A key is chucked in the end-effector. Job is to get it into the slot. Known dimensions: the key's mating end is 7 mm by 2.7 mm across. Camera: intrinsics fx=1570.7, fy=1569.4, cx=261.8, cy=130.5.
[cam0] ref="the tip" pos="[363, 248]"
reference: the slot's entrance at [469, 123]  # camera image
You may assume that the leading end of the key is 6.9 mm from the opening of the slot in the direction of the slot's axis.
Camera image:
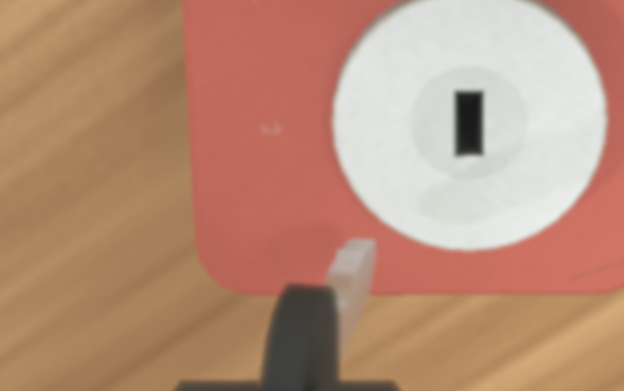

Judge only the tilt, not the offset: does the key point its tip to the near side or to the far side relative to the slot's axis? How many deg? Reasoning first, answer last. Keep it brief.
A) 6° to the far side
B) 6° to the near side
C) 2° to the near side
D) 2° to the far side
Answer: Tip at [363, 248]
30 mm back along its center line: [308, 372]
If it were straight, that would be at [352, 361]
The difference has a component of 12.9 px to the far side
At about 10.17 px/mm, that's 12.9 / 10.17 = 1.3 mm
Its tail end leans asin(1.3 / 30) = 2° that way, so its tip points to the near side
Answer: C
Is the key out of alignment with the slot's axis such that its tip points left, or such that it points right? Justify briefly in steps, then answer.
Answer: Tip at [363, 248]
30 mm back along its center line: [308, 372]
If it were straight, that would be at [352, 361]
The difference has a component of 44.5 px left
At about 11.02 px/mm, that's 44.5 / 11.02 = 4.0 mm
Its tail end leans asin(4.0 / 30) = 8° that way, so its tip points right
Answer: Right
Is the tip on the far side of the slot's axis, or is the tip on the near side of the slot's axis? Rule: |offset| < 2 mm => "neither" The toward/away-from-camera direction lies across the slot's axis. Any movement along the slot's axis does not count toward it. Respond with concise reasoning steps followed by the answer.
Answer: Tip at [363, 248], slot at [469, 123]
Gap along the axis ≈ 6.9 mm
Pushed straight in, it lands at [364, 227]
Its miss has a component of 104.0 px to the far side
Scale that way ≈ 8.56 px/mm
Offset = 104.0 / 8.56 = 12.1 mm
Answer: Far side
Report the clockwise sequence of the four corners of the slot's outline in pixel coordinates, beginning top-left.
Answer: [453, 90], [484, 89], [484, 156], [453, 156]
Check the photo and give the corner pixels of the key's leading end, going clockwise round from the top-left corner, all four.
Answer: [350, 238], [375, 240], [375, 258], [350, 256]
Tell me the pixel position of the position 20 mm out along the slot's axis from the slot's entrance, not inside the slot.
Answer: [475, 177]
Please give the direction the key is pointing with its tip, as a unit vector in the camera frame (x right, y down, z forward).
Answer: [0.22, -0.31, 0.92]
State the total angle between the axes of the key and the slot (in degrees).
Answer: 8
